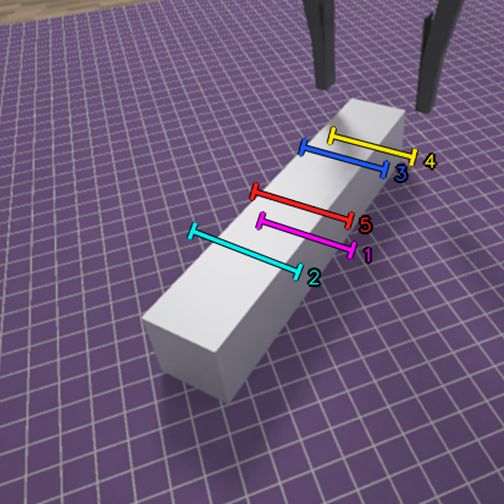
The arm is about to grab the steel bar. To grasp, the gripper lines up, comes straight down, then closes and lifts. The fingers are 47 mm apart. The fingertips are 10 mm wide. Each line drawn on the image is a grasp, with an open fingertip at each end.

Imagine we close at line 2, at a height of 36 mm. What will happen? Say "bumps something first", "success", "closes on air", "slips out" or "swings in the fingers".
closes on air
